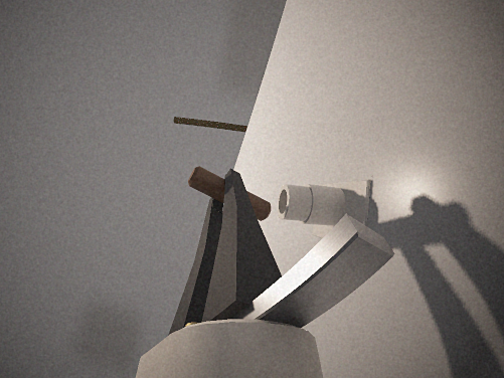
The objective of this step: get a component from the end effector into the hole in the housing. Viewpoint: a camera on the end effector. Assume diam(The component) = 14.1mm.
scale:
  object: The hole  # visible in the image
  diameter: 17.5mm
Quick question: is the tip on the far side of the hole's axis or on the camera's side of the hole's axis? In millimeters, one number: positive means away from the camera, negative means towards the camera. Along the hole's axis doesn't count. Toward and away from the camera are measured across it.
-2
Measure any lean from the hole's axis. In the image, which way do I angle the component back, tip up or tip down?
Tip up
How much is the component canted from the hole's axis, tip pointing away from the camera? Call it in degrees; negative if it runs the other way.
11
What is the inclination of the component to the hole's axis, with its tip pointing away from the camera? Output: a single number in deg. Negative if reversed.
11
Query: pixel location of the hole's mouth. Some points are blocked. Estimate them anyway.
(282, 201)
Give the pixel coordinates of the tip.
(266, 212)
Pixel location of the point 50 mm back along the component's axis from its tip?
(201, 179)
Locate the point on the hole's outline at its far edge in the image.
(278, 201)
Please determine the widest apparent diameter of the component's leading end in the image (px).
15 px
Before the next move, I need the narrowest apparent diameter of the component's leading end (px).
6 px
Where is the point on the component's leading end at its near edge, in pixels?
(270, 213)
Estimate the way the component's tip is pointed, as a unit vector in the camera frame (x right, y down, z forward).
[0.87, 0.45, 0.19]
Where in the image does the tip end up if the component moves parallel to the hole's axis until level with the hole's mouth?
(282, 214)
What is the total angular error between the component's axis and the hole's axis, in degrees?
22 deg
